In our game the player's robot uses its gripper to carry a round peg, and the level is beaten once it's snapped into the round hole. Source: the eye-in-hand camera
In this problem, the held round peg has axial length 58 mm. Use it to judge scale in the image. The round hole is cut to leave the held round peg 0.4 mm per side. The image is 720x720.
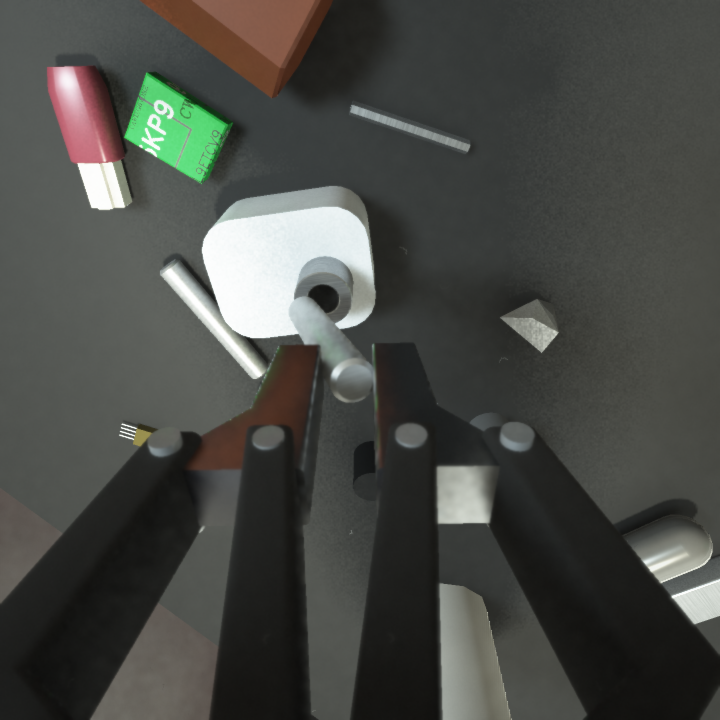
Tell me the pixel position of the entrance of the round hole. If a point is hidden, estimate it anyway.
[323, 299]
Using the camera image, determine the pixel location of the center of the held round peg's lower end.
[303, 310]
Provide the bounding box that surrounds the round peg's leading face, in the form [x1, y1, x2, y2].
[291, 299, 315, 322]
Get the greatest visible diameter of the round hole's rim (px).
32 px
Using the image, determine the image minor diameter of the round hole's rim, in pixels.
29 px
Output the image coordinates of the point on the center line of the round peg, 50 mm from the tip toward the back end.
[343, 367]
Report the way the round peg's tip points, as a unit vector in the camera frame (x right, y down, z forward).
[-0.27, -0.32, 0.91]
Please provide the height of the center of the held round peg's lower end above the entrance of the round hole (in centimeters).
0.8 cm
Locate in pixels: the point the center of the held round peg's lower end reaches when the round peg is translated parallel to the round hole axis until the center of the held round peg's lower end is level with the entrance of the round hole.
[305, 299]
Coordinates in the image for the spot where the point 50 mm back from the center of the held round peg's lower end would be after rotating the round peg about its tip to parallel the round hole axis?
[279, 418]
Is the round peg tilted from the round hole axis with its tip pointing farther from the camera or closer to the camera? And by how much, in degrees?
farther, 16°
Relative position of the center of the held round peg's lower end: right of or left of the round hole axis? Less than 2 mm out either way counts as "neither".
left
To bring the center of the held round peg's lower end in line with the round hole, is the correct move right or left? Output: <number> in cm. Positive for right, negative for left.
+0.5
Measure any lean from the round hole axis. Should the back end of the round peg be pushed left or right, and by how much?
Left, 13°
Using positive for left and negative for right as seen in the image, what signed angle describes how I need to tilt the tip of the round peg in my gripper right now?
-13°
